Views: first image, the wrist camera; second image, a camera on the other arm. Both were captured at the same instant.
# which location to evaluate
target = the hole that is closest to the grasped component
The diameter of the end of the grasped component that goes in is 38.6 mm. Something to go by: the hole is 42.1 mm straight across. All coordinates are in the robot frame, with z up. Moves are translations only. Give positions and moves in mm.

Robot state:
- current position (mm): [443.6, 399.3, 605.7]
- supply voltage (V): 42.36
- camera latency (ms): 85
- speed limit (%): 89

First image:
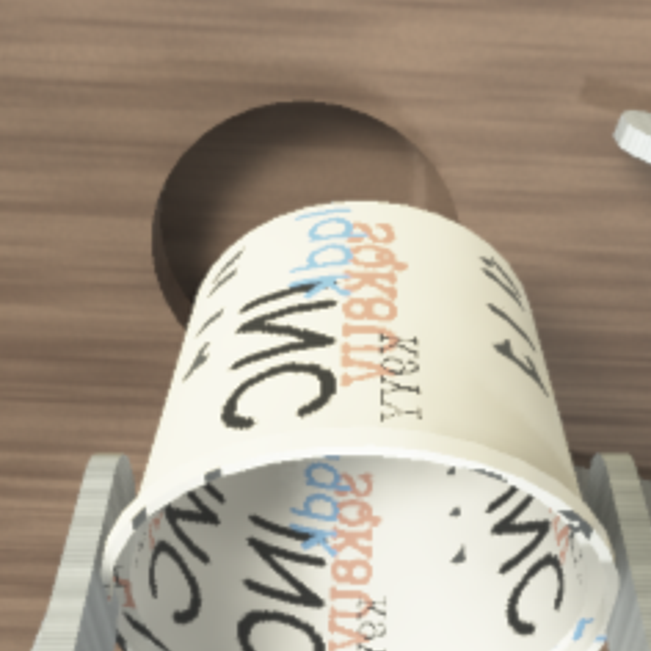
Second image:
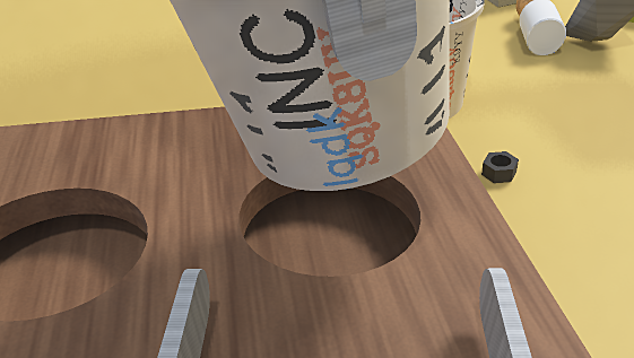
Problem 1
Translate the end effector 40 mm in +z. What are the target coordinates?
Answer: [443.6, 399.3, 645.7]
